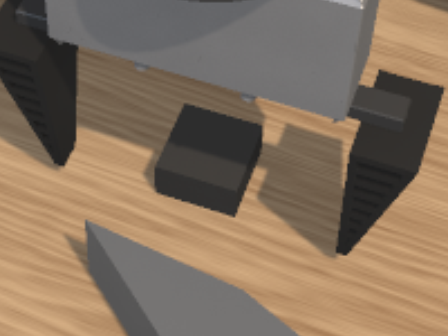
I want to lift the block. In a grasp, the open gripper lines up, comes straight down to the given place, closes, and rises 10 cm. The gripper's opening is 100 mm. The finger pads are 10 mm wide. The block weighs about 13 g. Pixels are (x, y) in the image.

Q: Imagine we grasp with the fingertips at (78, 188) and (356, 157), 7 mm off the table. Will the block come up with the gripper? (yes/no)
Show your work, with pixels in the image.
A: Way in: clear.
The fingers overlap it by 9 mm from their tips.
Width at the pads: 36 mm
Once gripped, the pads press on it about 10° from head-on.
Weight: about 13 g
Center of mass: (209, 159), 7 mm horizontally from the middle of where it's gripped
The pads can hold that.
Answer: yes
